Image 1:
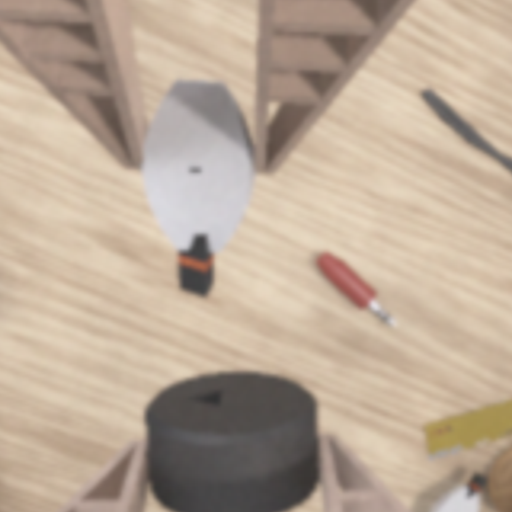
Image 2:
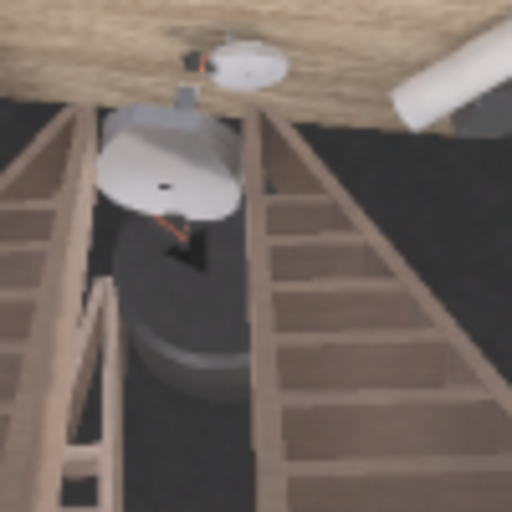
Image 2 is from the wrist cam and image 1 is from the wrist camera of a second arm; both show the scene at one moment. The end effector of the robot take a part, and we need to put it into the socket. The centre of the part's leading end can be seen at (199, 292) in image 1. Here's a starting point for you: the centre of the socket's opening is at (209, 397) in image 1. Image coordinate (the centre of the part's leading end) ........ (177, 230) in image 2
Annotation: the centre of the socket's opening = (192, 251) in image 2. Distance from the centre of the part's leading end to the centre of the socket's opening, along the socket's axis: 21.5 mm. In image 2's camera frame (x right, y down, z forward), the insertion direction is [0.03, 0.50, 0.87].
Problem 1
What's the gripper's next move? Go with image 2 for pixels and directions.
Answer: Swing the part's back end 3° left and 3° away from the camera, pivoting on its leading end. Twist it 10° counterclockwise, as seen from its back end. Shift the part 1 mm right and 6 mm away from the camera. Then push it straight in.
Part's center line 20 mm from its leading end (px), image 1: (199, 170)
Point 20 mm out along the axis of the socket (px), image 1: (202, 290)
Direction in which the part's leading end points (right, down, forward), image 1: [-0.04, 0.91, 0.42]
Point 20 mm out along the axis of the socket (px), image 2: (179, 191)
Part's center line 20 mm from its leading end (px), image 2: (170, 166)
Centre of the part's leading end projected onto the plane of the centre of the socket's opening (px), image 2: (192, 292)
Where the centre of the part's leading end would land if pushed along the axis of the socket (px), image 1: (207, 411)
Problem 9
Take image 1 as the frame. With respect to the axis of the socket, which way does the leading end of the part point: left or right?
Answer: Left
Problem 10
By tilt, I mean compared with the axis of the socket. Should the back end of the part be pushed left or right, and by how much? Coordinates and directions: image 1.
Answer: Left, 3°
